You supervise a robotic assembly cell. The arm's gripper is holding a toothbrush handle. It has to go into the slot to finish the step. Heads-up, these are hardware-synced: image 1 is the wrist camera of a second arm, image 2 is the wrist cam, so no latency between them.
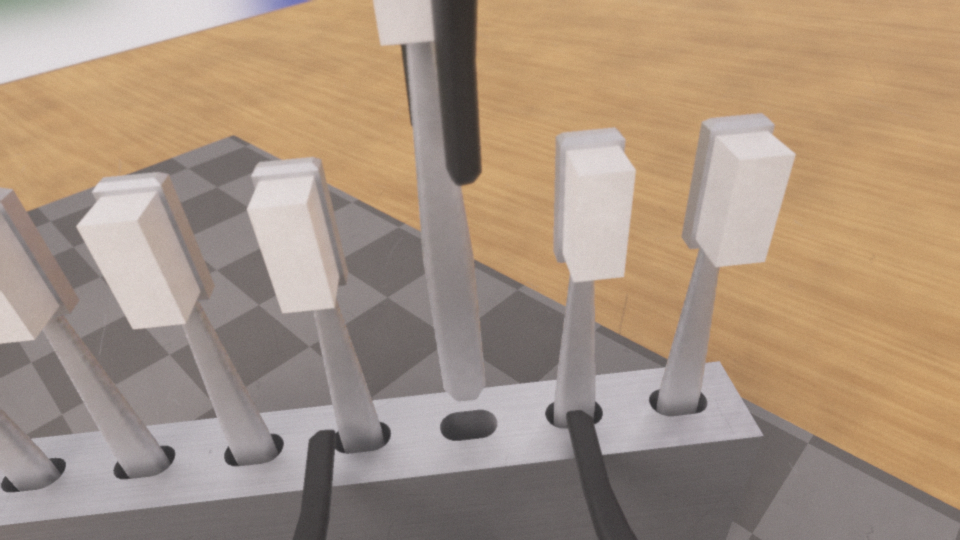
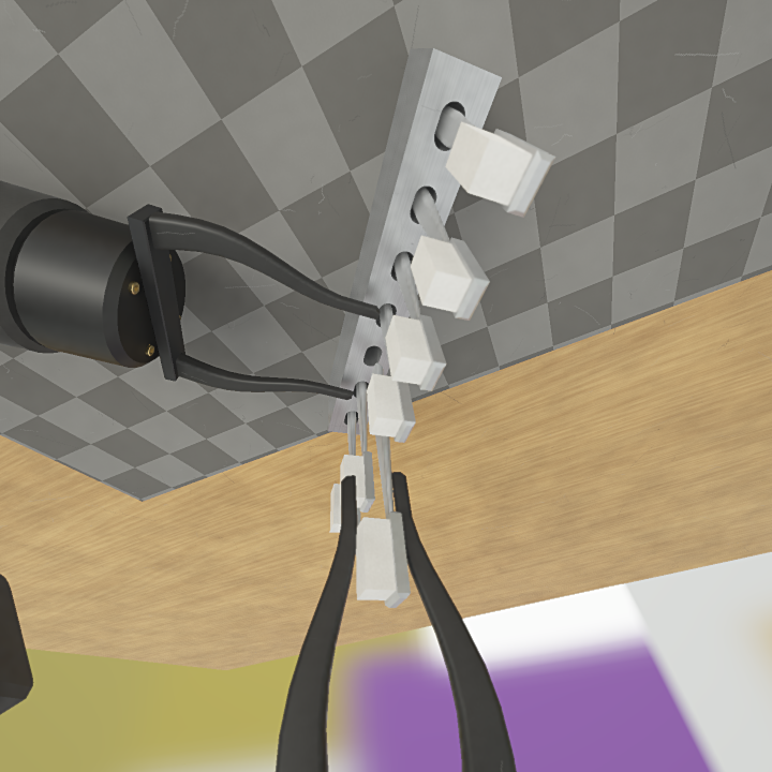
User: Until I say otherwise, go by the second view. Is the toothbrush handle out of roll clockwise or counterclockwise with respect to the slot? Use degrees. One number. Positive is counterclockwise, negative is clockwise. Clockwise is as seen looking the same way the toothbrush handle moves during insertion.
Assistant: -3

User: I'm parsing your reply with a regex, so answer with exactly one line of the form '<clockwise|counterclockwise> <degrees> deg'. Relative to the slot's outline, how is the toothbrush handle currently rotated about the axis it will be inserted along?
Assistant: clockwise 3 deg

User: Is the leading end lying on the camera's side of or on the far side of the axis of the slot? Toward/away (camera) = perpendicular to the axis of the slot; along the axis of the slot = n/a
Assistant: far side

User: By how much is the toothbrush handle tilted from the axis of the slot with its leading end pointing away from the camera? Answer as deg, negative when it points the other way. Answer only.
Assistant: 1

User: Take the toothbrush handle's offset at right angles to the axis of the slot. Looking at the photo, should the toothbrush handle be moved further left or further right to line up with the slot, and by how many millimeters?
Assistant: Further left, 1 mm

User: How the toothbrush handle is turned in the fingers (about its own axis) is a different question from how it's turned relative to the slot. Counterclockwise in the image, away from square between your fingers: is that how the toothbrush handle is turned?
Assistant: No

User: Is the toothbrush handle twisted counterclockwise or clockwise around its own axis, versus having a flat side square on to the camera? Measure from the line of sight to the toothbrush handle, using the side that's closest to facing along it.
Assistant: clockwise
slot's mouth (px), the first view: (468, 424)
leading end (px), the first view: (466, 396)
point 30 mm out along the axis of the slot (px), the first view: (458, 333)
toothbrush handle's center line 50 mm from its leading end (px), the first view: (442, 216)
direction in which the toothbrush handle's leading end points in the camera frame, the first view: [0.08, 0.79, 0.61]
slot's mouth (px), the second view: (372, 356)
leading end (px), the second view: (376, 367)
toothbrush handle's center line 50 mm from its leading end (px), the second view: (383, 445)
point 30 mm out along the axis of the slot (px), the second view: (376, 396)
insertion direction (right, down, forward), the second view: [-0.09, -0.69, 0.72]
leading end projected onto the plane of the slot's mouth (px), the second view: (375, 356)
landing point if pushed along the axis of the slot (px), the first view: (468, 419)
